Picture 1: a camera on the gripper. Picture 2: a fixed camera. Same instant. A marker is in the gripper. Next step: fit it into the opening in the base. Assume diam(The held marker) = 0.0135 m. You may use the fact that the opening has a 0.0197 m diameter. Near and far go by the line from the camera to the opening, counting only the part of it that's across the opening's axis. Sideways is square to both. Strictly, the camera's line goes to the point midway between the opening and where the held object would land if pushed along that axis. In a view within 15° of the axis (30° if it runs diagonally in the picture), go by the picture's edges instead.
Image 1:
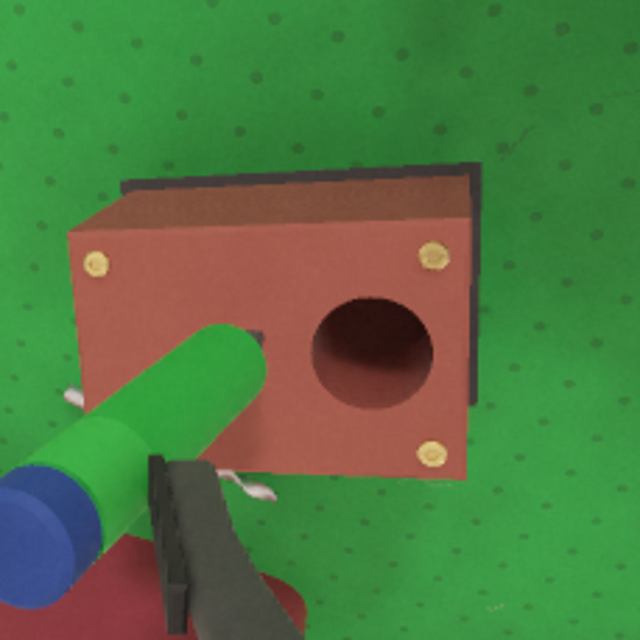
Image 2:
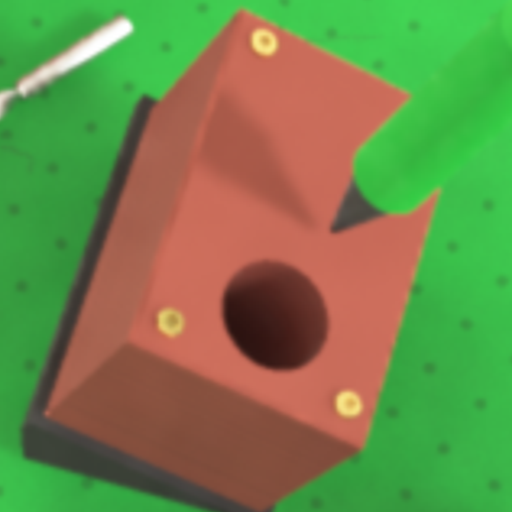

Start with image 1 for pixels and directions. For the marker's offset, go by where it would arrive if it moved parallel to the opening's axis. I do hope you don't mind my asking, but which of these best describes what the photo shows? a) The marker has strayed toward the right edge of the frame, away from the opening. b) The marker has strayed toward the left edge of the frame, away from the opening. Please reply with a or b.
b
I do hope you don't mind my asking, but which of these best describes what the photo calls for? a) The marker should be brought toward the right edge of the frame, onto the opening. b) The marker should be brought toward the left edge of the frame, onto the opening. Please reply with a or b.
a
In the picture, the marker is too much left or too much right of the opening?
Too much left
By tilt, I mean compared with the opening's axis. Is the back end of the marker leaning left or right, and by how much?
Left, 8°
